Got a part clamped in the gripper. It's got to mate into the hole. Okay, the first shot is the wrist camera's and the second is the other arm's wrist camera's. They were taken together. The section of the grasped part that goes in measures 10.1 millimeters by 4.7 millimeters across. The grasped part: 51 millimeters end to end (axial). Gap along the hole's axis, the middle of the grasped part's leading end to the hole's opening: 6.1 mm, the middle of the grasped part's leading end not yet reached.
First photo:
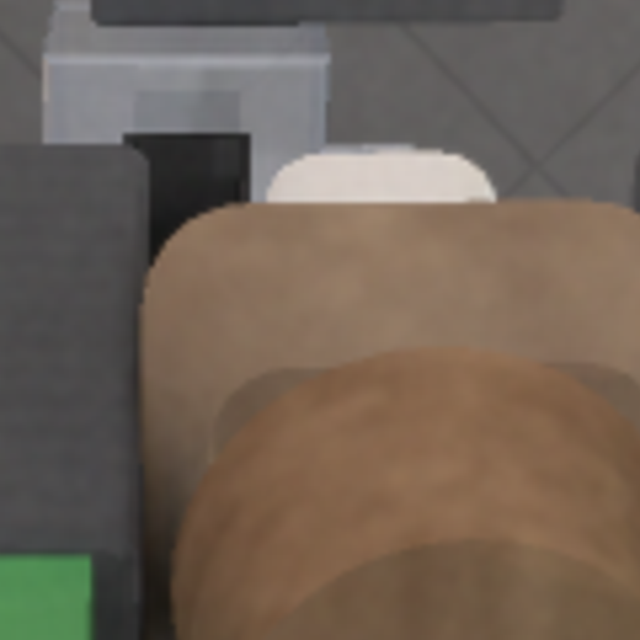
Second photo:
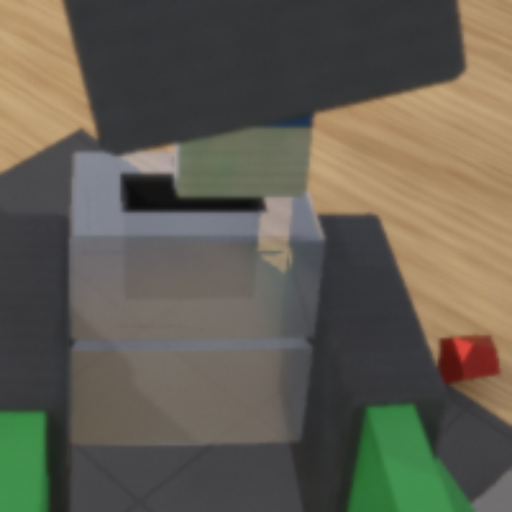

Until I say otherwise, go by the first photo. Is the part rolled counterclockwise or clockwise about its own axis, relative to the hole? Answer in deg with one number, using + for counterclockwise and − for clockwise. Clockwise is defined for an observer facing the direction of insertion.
0
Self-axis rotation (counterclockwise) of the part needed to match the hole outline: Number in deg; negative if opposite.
0
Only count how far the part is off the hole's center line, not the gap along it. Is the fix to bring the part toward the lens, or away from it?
Away from the lens, 1.9 mm.
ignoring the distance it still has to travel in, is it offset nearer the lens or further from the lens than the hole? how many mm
nearer the lens, 1.9 mm
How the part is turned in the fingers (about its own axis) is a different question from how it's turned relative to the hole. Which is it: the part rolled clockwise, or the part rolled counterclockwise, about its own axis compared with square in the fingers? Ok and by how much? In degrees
0 degrees
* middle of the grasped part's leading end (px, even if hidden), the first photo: (365, 231)
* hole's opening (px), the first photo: (186, 238)
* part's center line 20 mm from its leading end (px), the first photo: (393, 383)
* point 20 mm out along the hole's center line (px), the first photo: (183, 383)
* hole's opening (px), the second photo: (191, 191)
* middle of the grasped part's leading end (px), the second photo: (238, 183)
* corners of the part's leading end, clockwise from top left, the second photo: (176, 170), (294, 170), (302, 196), (179, 197)
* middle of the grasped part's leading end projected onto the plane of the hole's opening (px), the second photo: (233, 249)
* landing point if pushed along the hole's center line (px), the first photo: (358, 192)
